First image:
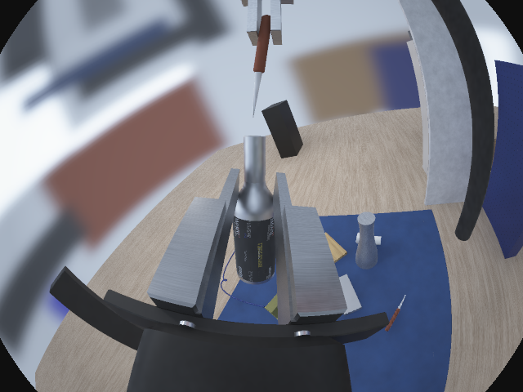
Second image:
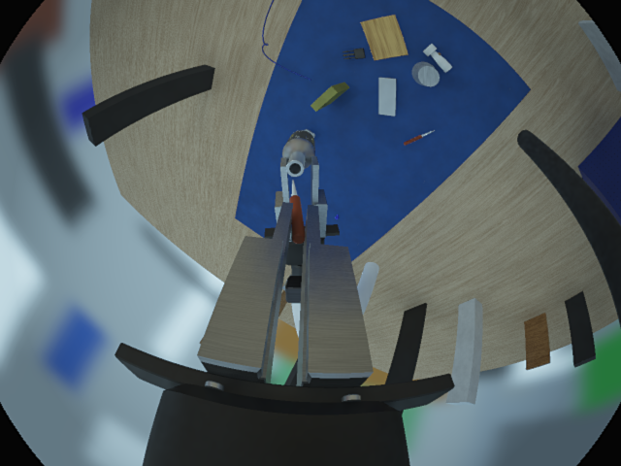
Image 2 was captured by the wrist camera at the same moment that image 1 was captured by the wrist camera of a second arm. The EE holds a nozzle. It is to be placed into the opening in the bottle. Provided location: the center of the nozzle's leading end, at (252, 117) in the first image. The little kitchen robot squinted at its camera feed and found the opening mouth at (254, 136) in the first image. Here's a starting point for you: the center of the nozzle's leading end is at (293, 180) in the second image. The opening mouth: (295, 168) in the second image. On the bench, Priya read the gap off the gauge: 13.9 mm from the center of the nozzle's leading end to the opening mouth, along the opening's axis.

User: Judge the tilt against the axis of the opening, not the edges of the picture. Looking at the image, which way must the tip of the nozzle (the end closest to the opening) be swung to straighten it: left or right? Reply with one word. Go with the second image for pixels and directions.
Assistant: right
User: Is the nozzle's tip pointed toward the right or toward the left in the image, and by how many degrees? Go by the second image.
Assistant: Toward the left, 8°
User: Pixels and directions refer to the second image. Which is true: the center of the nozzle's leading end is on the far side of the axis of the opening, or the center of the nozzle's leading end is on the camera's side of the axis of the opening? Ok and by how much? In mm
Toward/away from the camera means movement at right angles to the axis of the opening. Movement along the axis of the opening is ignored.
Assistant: 7.1 mm to the far side
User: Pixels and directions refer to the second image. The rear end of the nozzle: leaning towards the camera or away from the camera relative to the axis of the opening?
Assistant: Away
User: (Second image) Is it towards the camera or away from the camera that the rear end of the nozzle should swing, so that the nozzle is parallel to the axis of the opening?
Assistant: Towards
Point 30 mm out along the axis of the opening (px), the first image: (254, 97)
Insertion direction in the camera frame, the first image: [-0.01, 0.94, 0.35]
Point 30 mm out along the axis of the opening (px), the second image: (292, 179)
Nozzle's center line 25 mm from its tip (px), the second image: (294, 193)
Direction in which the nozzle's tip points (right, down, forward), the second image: [-0.11, -0.62, 0.78]
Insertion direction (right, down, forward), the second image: [0.01, -0.56, 0.83]
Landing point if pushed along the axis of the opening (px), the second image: (294, 175)
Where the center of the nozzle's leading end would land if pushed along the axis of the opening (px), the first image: (252, 136)
